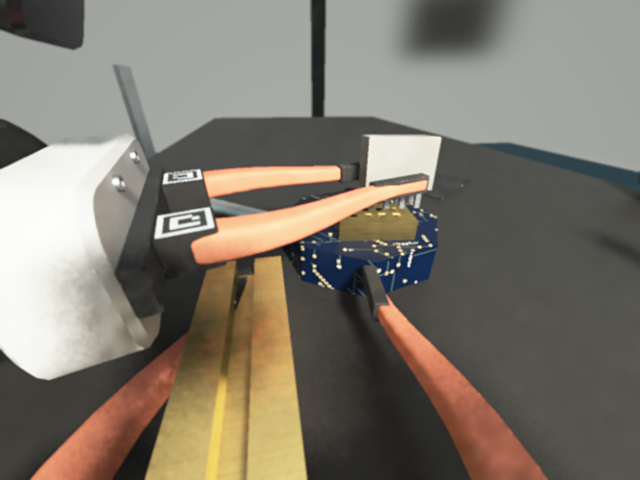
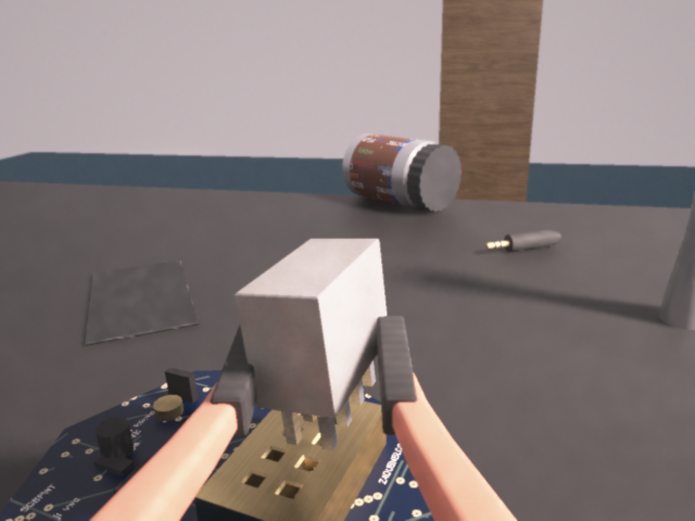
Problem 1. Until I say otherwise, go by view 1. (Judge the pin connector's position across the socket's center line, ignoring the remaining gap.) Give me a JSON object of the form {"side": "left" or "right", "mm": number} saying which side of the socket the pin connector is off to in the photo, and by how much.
{"side": "right", "mm": 8.4}
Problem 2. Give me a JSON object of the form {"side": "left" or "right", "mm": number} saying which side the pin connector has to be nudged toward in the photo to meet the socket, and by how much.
{"side": "left", "mm": 8.4}
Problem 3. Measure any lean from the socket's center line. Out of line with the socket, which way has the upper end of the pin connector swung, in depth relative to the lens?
Away from the lens
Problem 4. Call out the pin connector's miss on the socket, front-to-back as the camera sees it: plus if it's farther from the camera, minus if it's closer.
-3.1 mm
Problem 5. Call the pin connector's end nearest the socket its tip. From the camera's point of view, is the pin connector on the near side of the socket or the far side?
The near side.
